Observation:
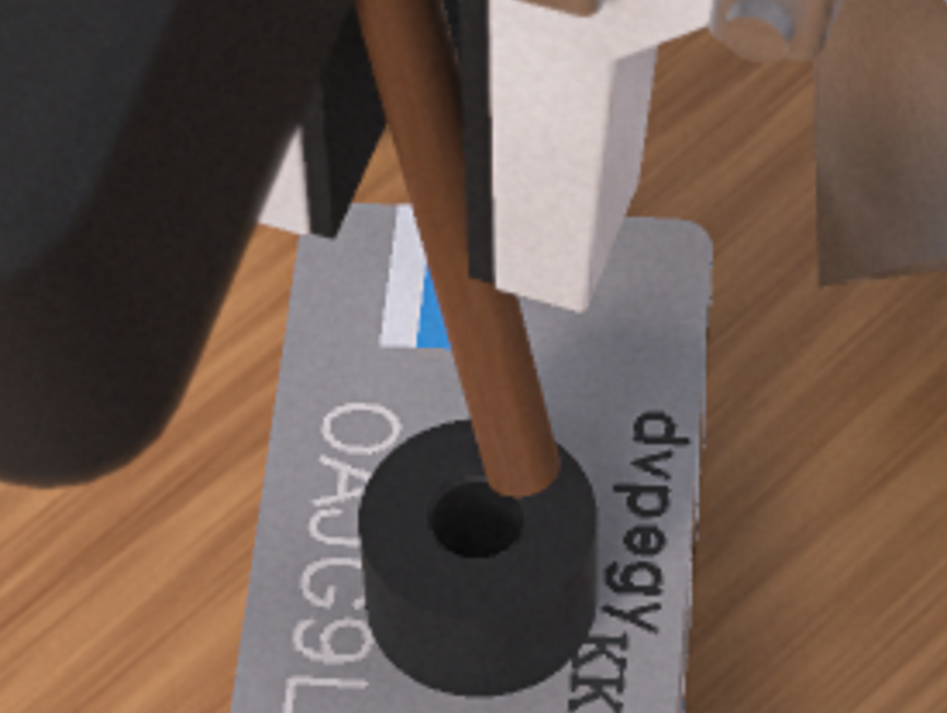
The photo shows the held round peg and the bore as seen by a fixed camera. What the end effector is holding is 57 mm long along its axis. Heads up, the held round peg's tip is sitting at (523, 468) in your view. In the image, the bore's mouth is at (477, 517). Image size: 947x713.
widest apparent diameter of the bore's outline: 92 px
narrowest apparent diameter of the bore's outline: 76 px
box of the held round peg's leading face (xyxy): [486, 441, 560, 497]
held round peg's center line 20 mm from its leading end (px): (478, 300)
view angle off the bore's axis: 33.6°
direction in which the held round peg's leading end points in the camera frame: [0.22, 0.59, 0.77]
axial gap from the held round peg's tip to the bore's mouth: 8.9 mm
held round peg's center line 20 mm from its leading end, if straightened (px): (519, 325)
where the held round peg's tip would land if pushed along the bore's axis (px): (524, 527)
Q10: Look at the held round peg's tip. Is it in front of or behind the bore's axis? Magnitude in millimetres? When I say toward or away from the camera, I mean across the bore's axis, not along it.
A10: in front, 1.3 mm
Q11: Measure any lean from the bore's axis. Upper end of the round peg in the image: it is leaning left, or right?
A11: left
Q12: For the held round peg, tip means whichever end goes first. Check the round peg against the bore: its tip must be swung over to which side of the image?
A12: Left
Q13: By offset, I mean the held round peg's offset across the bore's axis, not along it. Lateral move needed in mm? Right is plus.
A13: -4.1 mm
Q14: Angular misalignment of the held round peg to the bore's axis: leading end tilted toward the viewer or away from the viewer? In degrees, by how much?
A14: toward, 8.9°
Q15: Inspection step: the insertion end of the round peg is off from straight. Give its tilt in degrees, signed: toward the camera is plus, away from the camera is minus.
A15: 8.9°
